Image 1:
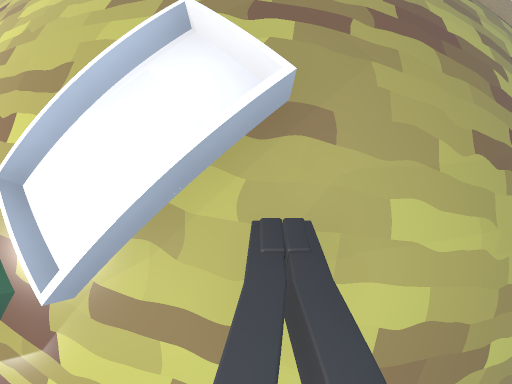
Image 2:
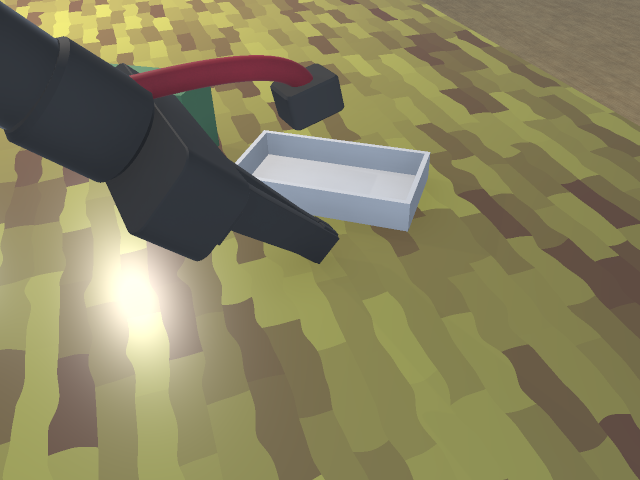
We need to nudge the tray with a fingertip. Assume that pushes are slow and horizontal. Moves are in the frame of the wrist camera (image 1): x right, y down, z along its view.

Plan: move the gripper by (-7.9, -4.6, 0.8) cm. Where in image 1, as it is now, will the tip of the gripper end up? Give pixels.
(107, 135)

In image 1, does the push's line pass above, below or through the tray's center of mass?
Through it

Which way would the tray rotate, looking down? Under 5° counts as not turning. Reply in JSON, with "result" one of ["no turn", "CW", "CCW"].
{"result": "no turn"}

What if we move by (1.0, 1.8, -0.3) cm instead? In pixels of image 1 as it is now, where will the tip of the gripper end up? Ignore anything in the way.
(304, 289)
